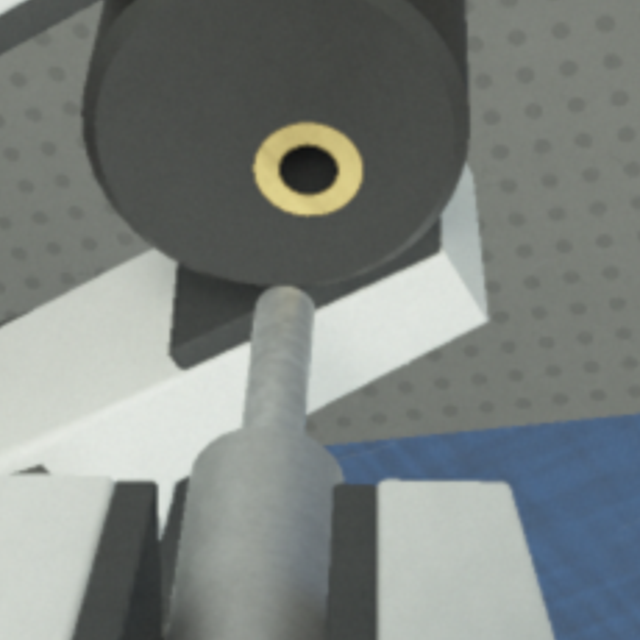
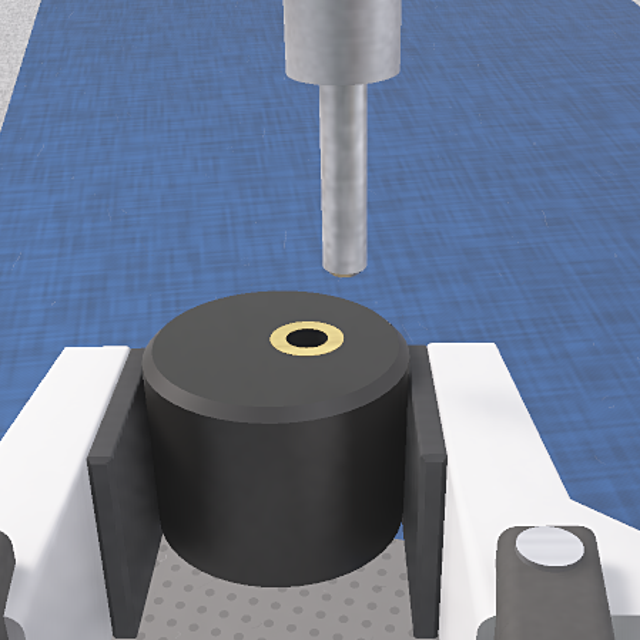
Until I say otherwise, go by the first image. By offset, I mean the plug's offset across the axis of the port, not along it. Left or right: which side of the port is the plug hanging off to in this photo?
left

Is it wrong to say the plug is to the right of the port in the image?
Yes

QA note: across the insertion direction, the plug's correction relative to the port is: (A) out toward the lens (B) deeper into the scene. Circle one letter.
A

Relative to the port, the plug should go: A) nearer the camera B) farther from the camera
A

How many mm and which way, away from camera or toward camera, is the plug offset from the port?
5 mm away from the camera.
